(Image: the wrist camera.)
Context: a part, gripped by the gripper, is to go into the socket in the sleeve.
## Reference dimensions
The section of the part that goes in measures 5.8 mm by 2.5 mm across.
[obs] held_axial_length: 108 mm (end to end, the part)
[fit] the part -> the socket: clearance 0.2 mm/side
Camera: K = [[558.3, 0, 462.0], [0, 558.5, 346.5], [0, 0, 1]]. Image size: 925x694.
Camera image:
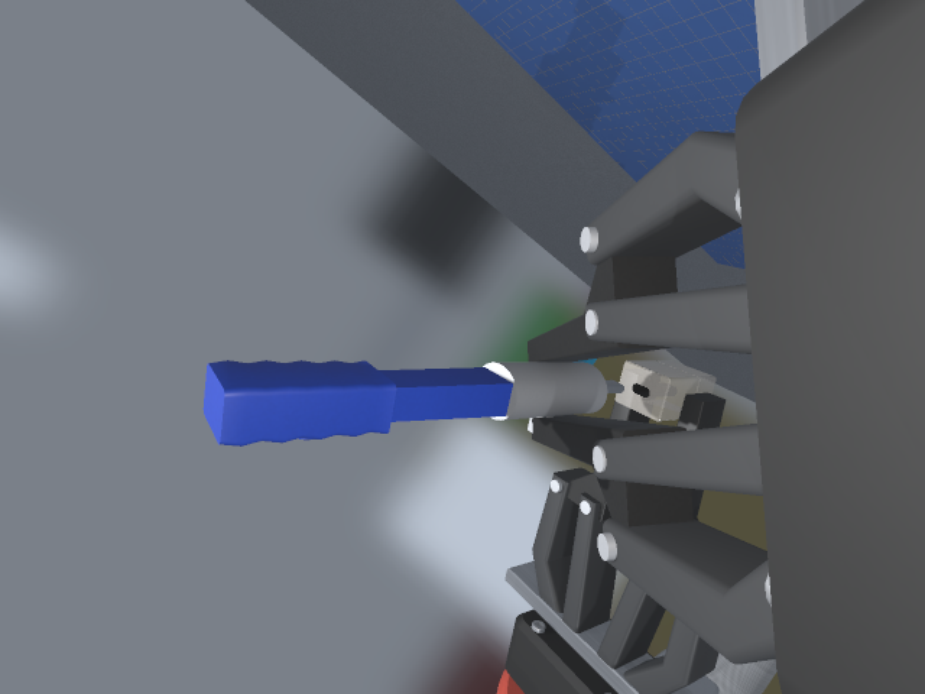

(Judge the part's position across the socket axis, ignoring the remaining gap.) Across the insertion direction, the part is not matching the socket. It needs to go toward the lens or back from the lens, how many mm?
Toward the lens, 1.3 mm.

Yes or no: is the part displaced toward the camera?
No

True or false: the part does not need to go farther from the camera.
True

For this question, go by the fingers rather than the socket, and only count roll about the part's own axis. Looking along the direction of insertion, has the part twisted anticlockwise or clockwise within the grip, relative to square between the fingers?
clockwise

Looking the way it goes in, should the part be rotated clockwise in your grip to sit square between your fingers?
No

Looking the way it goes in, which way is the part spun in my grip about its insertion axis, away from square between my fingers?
Clockwise

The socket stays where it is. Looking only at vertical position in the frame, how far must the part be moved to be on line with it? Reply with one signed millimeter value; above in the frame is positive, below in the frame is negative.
-1.5 mm

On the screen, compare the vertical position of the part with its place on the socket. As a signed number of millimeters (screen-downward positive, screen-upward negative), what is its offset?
-1.5 mm
